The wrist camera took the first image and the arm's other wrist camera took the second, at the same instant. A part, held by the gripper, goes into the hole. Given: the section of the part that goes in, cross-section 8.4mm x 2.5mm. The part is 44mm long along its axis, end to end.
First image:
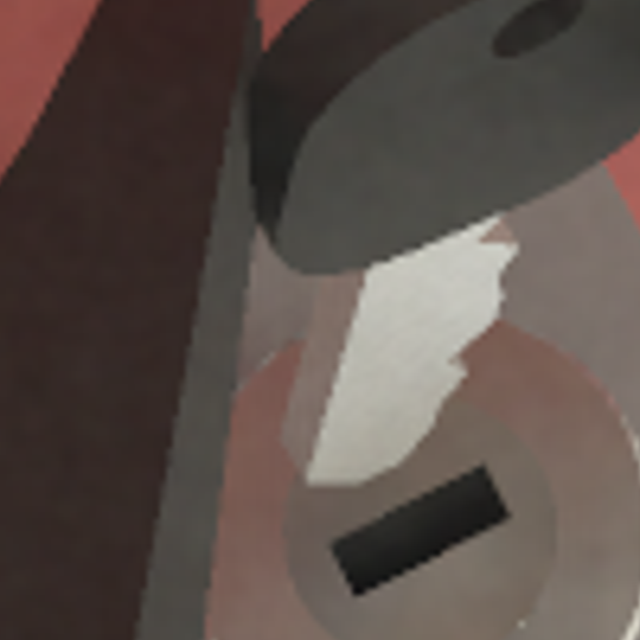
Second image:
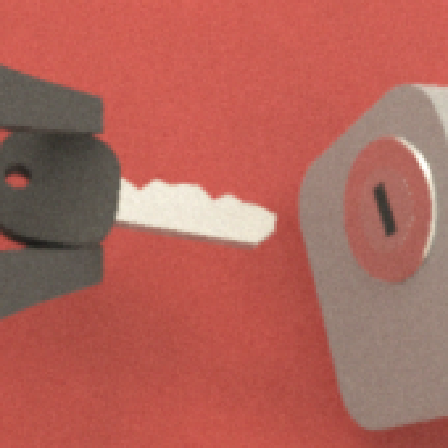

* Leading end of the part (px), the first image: (364, 451)
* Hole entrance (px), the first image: (420, 530)
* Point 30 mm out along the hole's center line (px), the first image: (405, 423)
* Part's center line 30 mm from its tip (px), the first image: (470, 124)
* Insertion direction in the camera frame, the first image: [0.01, 0.27, 0.96]
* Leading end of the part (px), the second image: (272, 225)
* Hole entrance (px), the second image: (385, 209)
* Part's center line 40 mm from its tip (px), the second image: (16, 181)
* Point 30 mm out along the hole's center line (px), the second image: (231, 213)
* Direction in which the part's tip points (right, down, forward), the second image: [0.98, 0.17, 0.04]
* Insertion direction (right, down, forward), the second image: [0.95, 0.00, 0.30]
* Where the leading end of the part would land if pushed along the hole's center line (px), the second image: (384, 222)
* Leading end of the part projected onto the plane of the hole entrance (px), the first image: (380, 528)
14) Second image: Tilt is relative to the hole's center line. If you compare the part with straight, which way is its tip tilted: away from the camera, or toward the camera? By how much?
Toward the camera, 14 degrees
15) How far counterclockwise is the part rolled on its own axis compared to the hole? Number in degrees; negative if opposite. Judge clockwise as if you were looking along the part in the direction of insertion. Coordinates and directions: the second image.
1
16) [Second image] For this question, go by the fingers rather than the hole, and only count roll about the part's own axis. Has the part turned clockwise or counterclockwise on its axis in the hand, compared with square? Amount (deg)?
Counterclockwise, 29°
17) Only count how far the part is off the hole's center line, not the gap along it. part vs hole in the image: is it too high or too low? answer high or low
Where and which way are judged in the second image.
low
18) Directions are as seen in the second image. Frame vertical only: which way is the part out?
Toward the bottom
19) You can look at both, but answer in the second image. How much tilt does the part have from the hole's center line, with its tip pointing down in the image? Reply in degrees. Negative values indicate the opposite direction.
11
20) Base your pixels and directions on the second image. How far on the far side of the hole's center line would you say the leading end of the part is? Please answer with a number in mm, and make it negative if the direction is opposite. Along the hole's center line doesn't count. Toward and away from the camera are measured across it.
0.2
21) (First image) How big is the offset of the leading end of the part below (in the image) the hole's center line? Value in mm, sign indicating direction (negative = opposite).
-0.1
